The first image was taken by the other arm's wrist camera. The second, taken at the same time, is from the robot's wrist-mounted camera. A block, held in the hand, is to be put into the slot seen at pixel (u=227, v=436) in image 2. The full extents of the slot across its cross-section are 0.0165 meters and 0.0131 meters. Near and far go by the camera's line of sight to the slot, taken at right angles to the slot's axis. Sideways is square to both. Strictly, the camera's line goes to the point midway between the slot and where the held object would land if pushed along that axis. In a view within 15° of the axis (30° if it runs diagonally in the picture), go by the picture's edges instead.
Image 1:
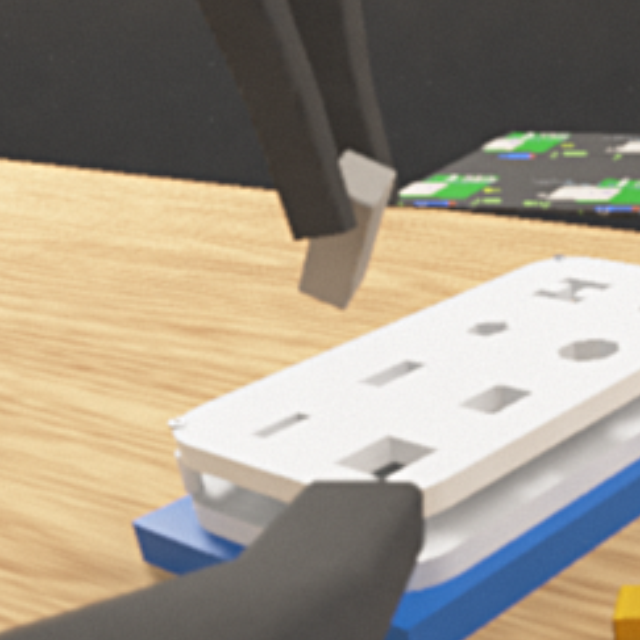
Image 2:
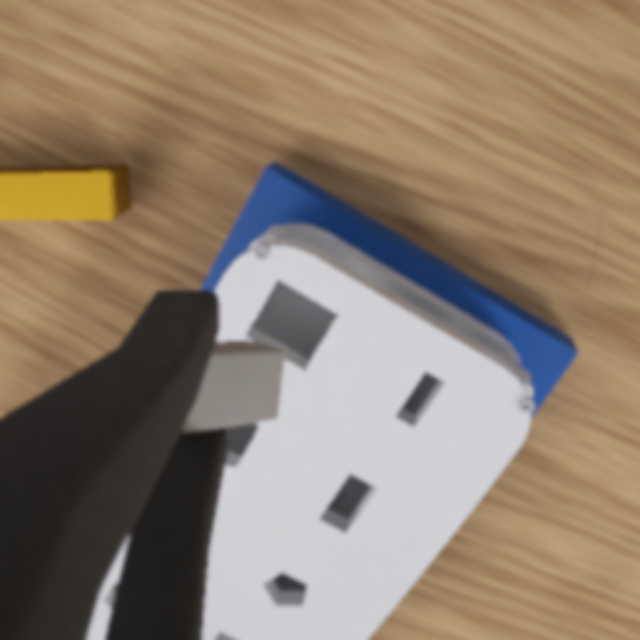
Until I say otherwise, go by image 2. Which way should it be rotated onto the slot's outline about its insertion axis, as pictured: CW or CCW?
CW

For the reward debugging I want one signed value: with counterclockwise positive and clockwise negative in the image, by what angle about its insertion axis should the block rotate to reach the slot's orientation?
-28°

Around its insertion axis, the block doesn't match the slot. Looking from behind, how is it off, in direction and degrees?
Counter-clockwise by 28°

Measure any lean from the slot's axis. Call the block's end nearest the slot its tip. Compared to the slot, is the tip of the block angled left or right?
Right.

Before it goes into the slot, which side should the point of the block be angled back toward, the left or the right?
It should be angled back toward the left.

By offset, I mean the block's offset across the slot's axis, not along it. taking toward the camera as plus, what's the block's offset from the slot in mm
+43 mm

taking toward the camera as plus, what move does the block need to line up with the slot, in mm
-43 mm
